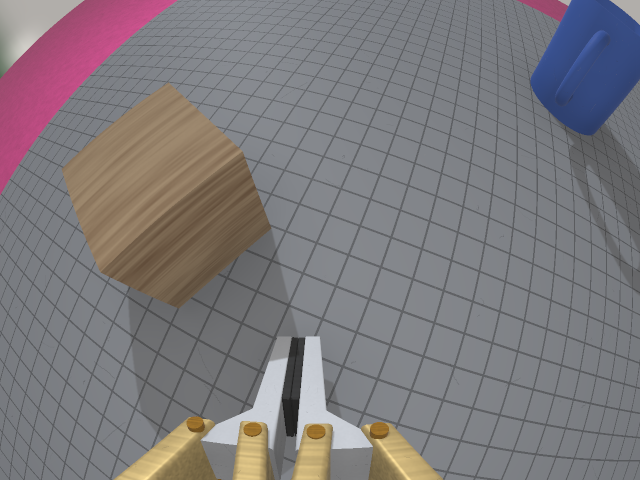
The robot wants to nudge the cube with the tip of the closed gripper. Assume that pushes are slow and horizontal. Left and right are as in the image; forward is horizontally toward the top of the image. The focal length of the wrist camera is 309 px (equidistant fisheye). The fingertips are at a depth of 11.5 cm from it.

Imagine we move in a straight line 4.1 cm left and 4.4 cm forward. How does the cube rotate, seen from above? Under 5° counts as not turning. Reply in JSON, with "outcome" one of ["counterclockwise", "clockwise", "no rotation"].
{"outcome": "no rotation"}

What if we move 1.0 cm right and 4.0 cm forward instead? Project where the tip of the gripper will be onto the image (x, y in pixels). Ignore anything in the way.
[325, 260]
